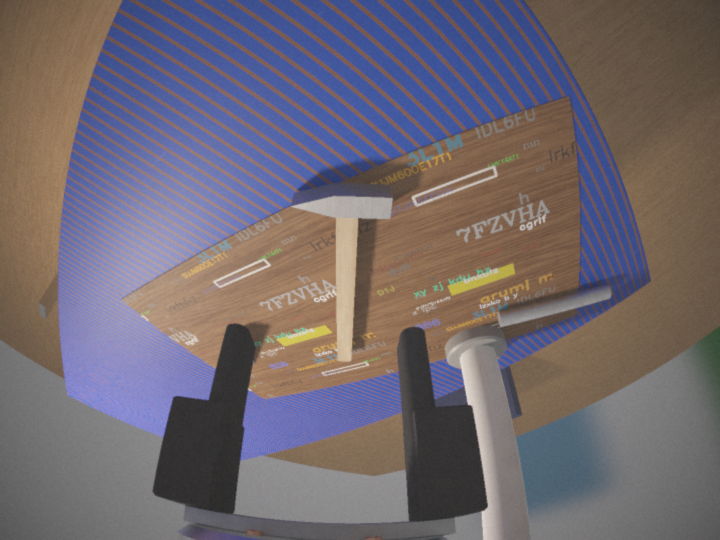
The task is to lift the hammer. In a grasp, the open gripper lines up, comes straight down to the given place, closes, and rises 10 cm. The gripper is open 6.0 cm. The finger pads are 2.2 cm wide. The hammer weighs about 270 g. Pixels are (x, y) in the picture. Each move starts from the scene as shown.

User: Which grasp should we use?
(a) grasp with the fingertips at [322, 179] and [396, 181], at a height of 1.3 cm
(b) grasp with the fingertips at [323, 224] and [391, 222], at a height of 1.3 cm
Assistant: (b)
